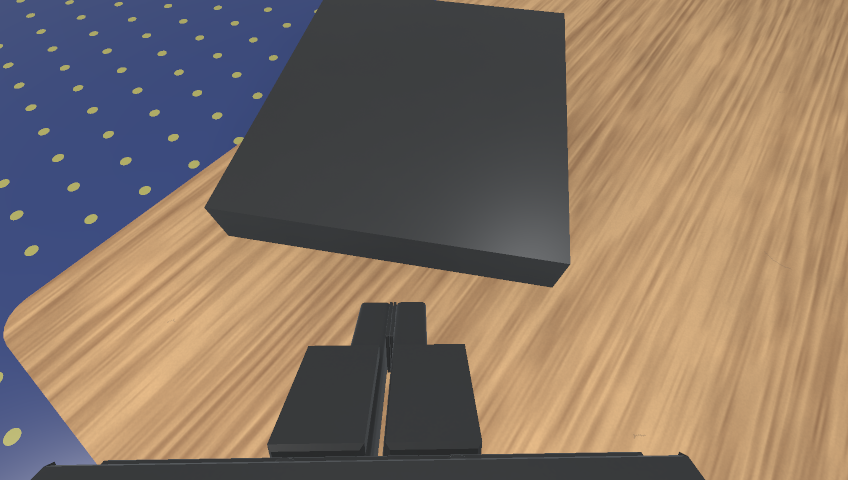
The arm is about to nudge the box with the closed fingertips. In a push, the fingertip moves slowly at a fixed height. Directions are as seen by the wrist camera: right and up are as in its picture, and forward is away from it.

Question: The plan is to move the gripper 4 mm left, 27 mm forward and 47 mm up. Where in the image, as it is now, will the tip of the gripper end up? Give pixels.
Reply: (389, 203)

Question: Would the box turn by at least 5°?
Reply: No.

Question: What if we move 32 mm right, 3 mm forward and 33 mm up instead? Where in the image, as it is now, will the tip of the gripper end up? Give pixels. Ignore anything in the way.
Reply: (478, 231)

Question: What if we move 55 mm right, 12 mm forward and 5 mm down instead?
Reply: (529, 324)
